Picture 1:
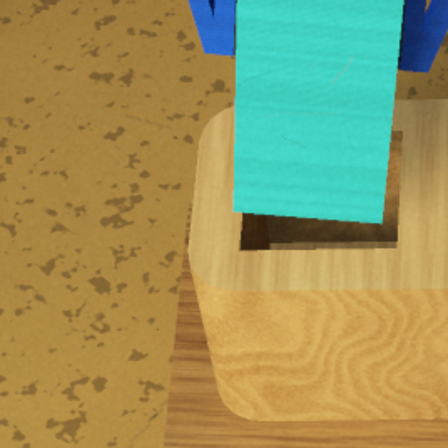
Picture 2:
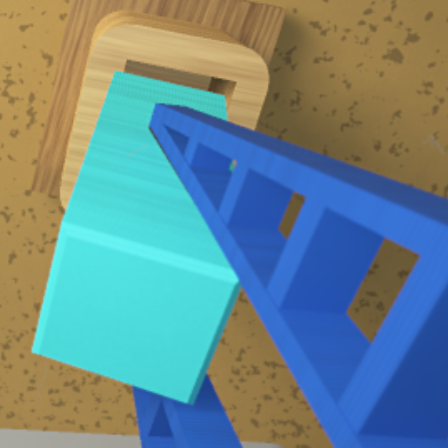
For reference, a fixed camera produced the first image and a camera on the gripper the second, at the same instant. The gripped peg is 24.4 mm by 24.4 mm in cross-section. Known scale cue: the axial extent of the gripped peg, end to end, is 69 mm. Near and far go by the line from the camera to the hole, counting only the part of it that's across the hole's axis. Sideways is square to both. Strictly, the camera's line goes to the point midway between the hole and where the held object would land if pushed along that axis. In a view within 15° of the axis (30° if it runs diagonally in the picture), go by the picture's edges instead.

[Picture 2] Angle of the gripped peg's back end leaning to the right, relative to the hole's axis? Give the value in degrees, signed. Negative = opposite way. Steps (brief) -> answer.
Tip at (155, 128)
50 mm back along its center line: (139, 246)
If it were straight, that would be at (179, 213)
The difference has a component of 48.5 px to the left
At about 6.29 px/mm, that's 48.5 / 6.29 = 7.7 mm
Its back end leans asin(7.7 / 50) = 9° that way, so its tip points to the right
Final answer: -9
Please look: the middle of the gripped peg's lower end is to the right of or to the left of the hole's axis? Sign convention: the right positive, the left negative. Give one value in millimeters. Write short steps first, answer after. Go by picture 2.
Tip at (155, 128), hole at (166, 121)
Gap along the axis ≈ 11.2 mm
Pushed straight in, it lands at (151, 116)
Its miss has a component of 12.9 px to the left
Scale that way ≈ 4.14 px/mm
Offset = 12.9 / 4.14 = 3.1 mm
Final answer: -3.1
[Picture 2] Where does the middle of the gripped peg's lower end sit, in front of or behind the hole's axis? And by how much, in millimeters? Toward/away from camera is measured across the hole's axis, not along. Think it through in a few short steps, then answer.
Picture 2: tip at (155, 128), hole at (166, 121)
Picture 1: tip at (311, 162), hole at (322, 189)
Let g be the gap along the axis, d the offset away from picture 2's camera, and s the offset to the right in picture 2
s ≈ -3.1 mm
In picture 2 it looks 0.7 mm out along the axis: 0.28 g + 0.96 d + 0.03 s = 0.7
In picture 1 it looks 4.8 mm out along the axis: 0.67 g + 0.27 d + 0.69 s = 4.8
Solving: g = 11.4 mm, d = -2.5 mm
Final answer: 2.5 mm in front
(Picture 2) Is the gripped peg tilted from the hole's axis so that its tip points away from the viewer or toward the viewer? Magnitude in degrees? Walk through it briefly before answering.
Tip at (155, 128)
50 mm back along its center line: (139, 246)
If it were straight, that would be at (179, 213)
The difference has a component of 23.1 px away from the viewer
At about 5.71 px/mm, that's 23.1 / 5.71 = 4.0 mm
Its back end leans asin(4.0 / 50) = 5° that way, so its tip points toward the viewer
Final answer: 5 degrees toward
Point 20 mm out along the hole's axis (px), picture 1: (309, 108)
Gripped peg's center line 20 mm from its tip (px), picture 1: (315, 86)
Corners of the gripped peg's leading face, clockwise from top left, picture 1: (249, 104), (379, 115), (374, 221), (240, 210)
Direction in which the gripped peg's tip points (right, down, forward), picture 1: [-0.15, 0.47, 0.87]
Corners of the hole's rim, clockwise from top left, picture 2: (126, 59), (236, 81), (205, 182), (101, 159)
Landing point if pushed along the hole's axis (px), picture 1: (318, 207)
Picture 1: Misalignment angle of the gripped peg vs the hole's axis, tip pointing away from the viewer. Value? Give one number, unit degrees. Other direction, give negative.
7
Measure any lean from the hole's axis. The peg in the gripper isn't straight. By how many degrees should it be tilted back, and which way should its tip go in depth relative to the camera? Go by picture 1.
7°, tip toward the camera
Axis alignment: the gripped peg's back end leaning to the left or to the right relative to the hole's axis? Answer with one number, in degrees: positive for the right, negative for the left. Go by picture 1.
8
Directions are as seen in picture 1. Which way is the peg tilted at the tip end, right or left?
Left
